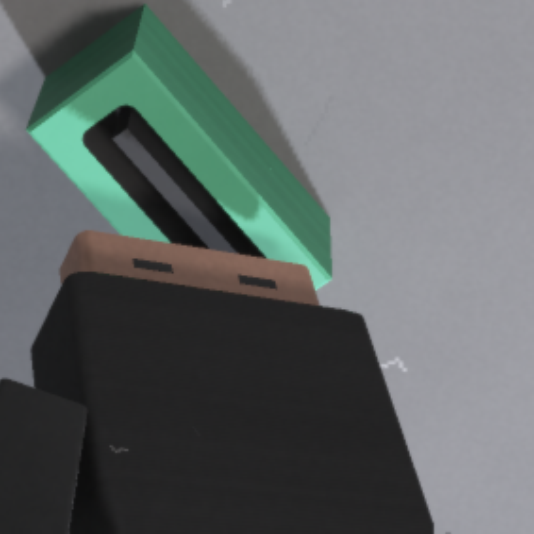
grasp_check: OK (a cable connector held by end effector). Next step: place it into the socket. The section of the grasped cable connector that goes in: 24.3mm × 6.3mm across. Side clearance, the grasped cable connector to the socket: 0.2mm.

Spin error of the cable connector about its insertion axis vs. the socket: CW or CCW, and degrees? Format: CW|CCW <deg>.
CCW 29

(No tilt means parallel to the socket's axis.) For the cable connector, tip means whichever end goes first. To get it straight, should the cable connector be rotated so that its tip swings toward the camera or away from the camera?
Away from the camera

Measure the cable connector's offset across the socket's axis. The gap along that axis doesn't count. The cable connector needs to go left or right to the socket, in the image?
Left

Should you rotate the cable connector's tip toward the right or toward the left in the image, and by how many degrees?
Toward the right, 15°

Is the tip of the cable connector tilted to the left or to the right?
The tip is tilted to the left.

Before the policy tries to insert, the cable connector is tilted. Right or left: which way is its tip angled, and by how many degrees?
Left, 15 degrees

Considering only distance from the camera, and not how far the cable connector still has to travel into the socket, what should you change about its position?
Move it closer to the camera

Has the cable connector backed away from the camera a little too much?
Yes

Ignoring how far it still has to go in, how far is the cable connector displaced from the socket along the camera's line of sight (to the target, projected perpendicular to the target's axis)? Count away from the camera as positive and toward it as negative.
+1.5 mm
